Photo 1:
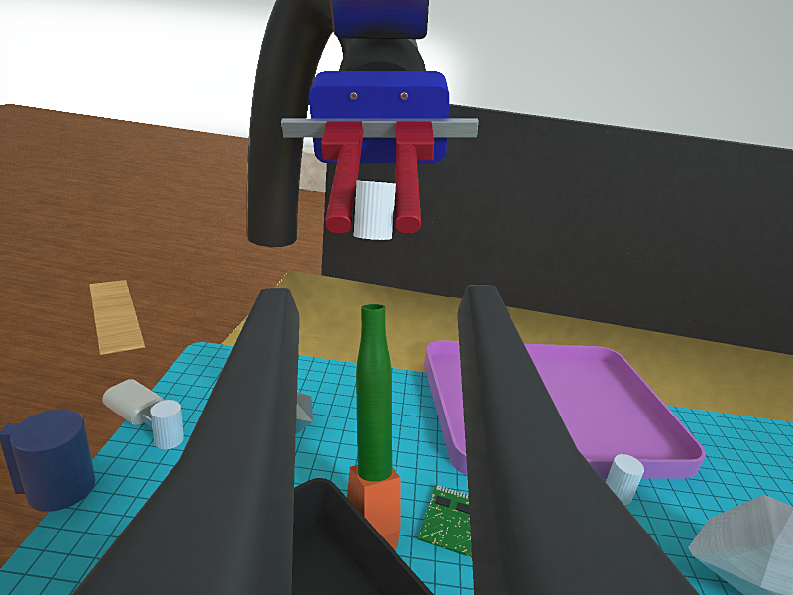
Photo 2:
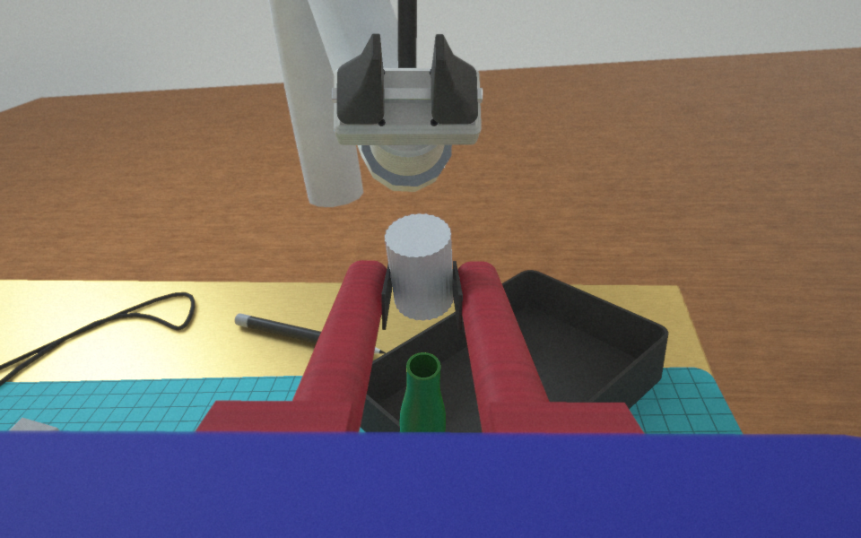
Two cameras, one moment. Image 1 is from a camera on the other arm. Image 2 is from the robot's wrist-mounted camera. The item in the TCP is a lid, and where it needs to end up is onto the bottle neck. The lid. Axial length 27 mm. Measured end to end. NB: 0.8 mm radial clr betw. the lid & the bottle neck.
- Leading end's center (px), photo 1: (372, 237)
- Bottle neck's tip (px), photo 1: (372, 307)
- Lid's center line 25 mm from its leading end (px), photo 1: (375, 187)
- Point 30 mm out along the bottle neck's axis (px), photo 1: (372, 251)
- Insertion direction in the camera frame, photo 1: [0.00, 0.97, 0.23]
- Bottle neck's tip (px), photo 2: (423, 365)
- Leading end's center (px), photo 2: (424, 297)
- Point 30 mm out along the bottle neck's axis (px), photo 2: (424, 312)
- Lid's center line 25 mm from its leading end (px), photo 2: (418, 240)
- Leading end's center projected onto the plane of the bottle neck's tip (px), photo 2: (423, 365)
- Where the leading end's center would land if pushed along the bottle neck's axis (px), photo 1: (373, 307)
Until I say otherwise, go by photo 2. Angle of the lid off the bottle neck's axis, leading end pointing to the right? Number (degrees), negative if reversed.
4
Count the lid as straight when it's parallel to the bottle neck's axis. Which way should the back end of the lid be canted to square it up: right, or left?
It should be canted right.
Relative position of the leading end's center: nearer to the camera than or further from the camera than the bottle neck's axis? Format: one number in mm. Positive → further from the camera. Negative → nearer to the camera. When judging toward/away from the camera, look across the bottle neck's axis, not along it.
0.1
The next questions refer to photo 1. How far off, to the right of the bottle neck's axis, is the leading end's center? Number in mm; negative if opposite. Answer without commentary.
0.1
